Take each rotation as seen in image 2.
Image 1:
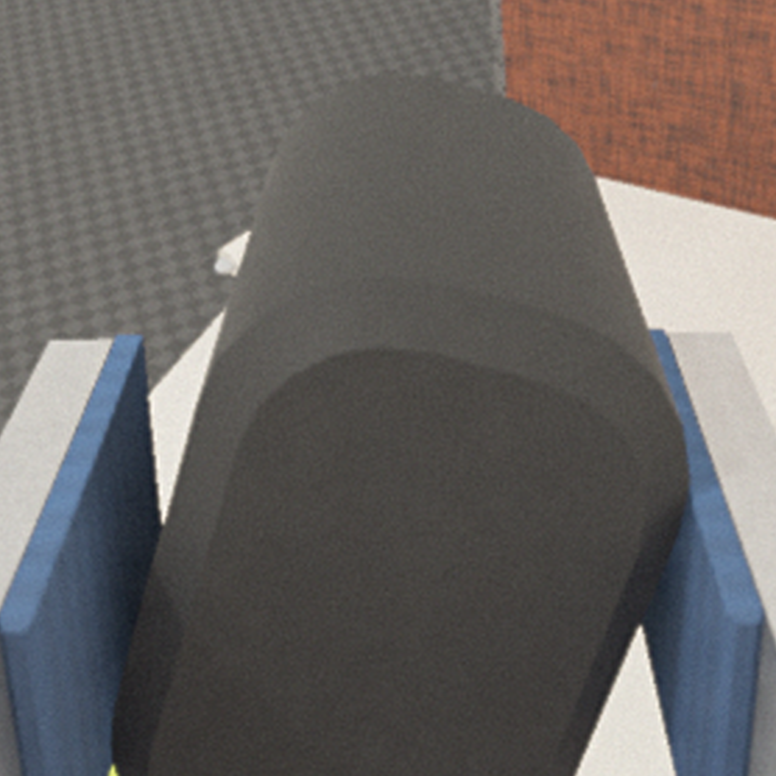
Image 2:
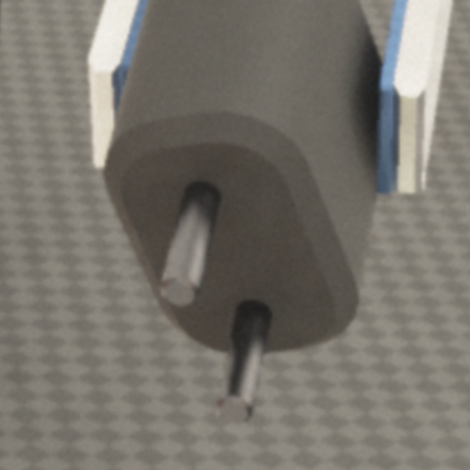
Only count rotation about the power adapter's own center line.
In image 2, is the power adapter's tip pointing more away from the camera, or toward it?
toward

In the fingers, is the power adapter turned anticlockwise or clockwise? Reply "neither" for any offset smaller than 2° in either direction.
anticlockwise

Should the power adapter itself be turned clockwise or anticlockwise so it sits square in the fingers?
clockwise
